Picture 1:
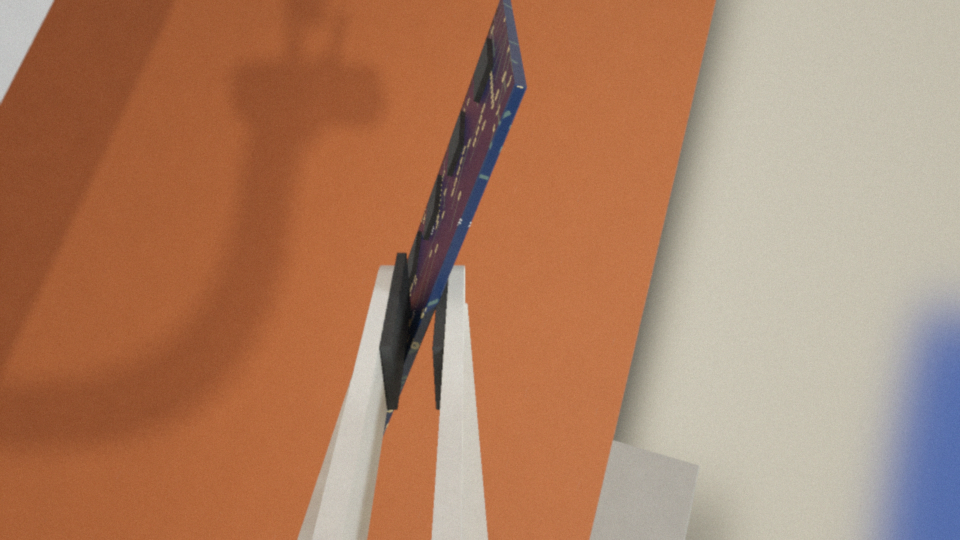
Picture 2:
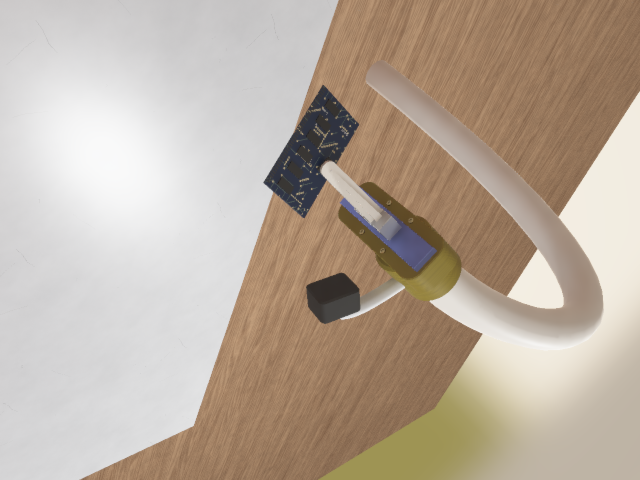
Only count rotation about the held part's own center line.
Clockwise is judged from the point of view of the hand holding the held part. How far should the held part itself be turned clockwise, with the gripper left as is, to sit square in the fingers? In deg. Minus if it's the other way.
-20
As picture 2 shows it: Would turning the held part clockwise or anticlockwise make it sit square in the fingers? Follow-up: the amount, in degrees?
clockwise, 20°
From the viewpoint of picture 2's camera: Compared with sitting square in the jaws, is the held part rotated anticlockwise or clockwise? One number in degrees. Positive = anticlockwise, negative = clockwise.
20
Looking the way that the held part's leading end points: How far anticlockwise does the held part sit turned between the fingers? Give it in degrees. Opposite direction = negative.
-20
